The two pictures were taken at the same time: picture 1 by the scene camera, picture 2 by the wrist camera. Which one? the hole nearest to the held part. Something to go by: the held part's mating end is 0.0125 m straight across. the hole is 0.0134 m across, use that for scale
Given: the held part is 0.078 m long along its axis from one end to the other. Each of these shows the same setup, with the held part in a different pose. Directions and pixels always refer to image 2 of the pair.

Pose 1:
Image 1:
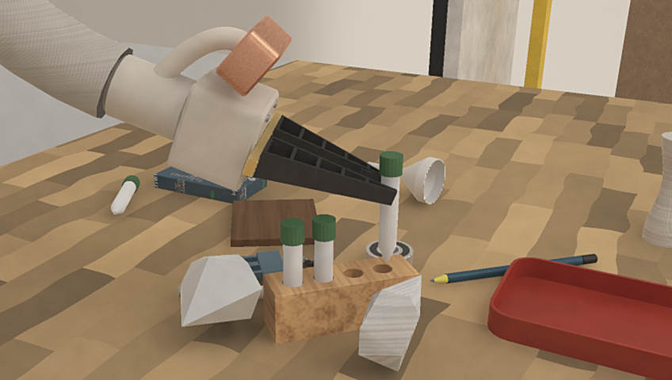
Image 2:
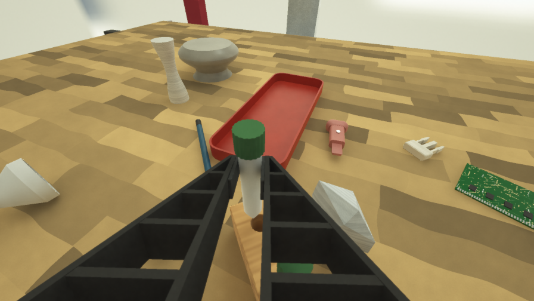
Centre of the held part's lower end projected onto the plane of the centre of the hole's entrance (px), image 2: [253, 219]

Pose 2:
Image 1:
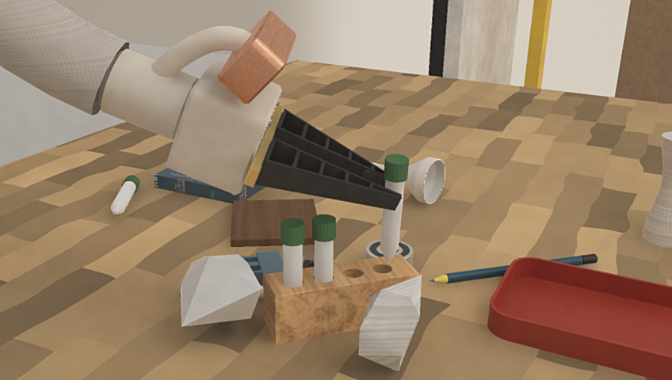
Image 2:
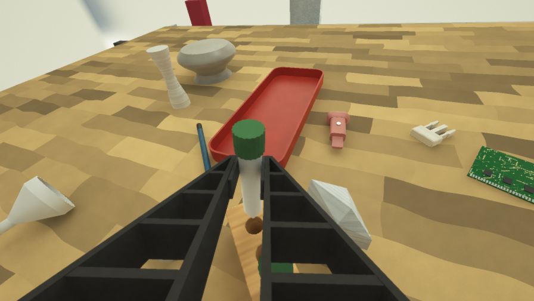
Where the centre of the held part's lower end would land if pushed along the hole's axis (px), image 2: [254, 220]
